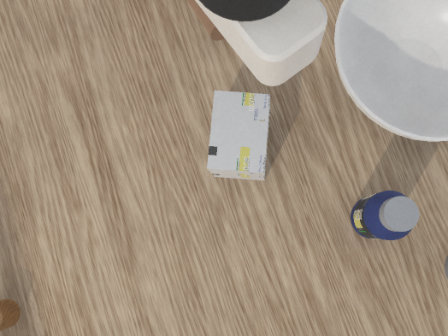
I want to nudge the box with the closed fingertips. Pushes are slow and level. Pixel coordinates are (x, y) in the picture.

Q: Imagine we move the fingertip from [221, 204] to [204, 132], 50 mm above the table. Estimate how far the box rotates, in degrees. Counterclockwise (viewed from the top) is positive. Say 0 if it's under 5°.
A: -40

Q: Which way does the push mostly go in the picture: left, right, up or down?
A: up
